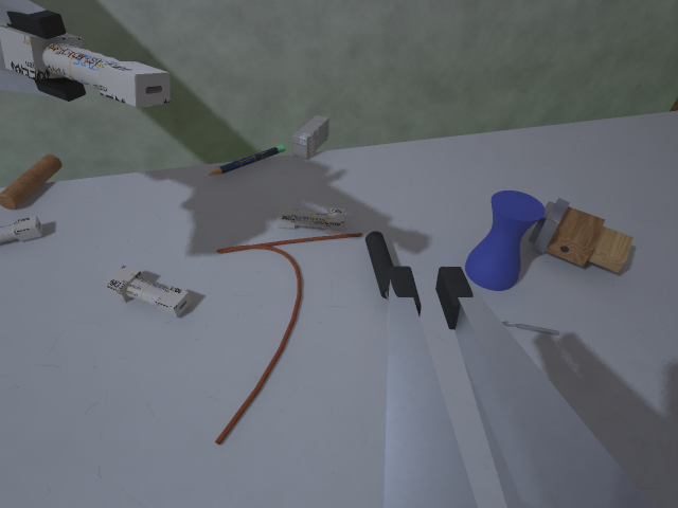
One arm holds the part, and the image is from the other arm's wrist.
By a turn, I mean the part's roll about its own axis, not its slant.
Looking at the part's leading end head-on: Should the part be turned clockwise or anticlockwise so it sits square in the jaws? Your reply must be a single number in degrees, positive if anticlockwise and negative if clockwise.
14
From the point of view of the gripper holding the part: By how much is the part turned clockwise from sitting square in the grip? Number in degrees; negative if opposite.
-14
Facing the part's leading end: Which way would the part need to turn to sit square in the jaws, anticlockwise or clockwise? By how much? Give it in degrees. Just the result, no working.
anticlockwise, 14°
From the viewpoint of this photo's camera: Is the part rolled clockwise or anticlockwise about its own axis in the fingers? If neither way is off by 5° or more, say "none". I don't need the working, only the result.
clockwise
